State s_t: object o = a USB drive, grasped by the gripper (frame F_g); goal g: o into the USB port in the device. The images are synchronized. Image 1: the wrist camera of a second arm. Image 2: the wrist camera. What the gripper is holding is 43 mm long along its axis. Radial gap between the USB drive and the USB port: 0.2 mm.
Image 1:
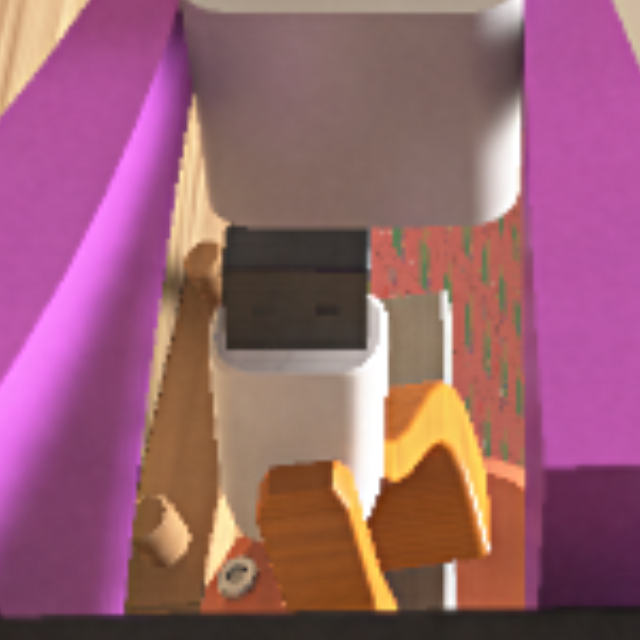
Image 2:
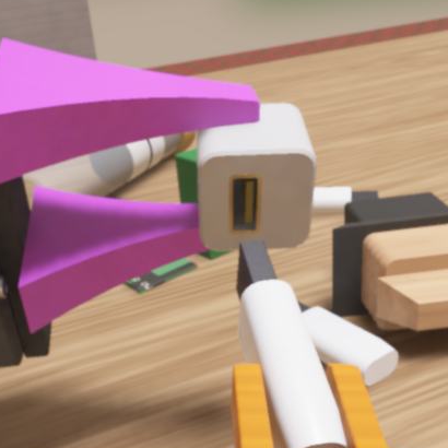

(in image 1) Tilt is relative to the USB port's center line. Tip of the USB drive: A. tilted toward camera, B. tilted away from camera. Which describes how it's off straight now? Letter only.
A

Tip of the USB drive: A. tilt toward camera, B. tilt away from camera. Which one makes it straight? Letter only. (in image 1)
B

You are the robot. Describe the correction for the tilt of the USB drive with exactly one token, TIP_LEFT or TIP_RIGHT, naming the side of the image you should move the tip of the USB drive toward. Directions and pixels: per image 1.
TIP_LEFT

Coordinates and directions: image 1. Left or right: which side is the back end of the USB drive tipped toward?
Left

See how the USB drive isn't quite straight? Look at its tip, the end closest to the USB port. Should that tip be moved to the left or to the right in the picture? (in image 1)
Left

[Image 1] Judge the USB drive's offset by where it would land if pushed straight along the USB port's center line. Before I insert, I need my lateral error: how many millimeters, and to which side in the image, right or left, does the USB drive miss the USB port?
6.1 mm, left

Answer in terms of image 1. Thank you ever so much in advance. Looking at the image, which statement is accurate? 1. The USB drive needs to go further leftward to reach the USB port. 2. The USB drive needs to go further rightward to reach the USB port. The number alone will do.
2

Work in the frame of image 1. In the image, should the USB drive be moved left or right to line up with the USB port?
Right
